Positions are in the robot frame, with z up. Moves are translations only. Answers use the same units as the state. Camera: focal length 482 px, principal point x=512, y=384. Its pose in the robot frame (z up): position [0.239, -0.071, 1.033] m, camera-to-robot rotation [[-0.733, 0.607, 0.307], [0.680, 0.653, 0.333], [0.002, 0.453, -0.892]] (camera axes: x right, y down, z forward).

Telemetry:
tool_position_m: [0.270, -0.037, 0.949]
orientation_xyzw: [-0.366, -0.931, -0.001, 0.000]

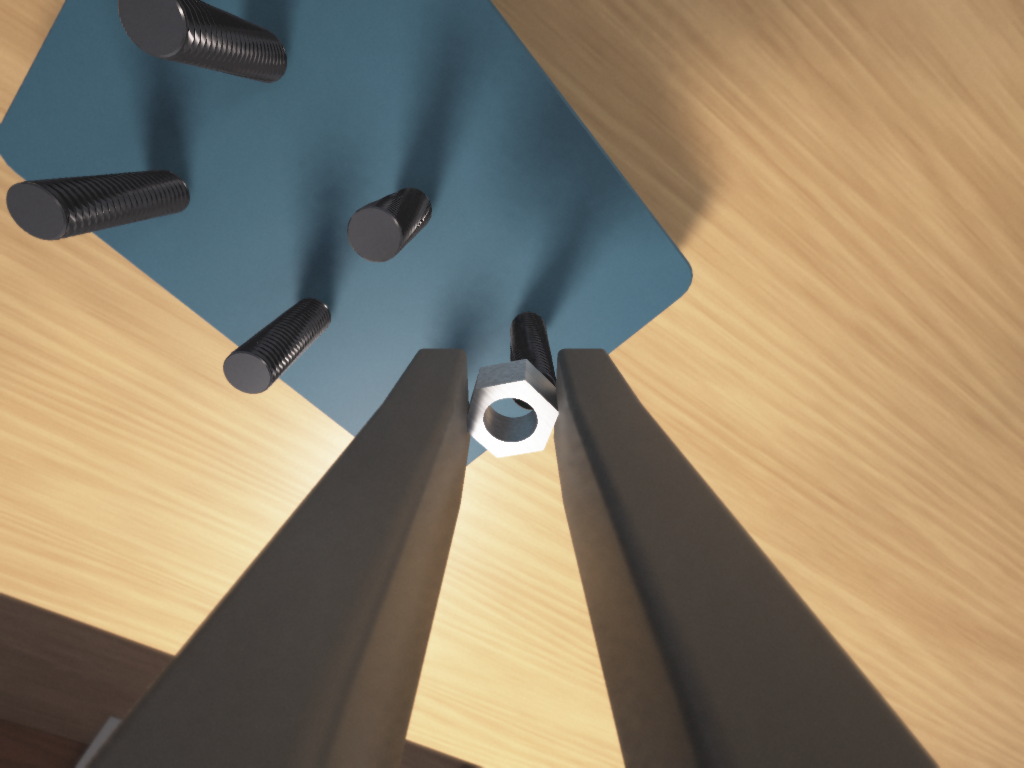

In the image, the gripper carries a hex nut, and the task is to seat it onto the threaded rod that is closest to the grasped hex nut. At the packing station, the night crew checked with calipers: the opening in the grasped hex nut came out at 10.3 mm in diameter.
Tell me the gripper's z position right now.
0.949 m

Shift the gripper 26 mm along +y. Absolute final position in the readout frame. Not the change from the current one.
[0.270, -0.011, 0.949]

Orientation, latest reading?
[-0.366, -0.931, -0.001, 0.000]

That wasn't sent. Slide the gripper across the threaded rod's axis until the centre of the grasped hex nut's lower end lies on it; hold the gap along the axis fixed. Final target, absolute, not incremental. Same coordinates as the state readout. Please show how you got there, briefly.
Now at [0.270, -0.037, 0.949]
Move by [-0.003, 0.003, 0.000]
x: 0.270 - 0.003 = 0.267
y: -0.037 + 0.003 = -0.034
z: 0.949 + 0.000 = 0.949
So: [0.267, -0.034, 0.949]
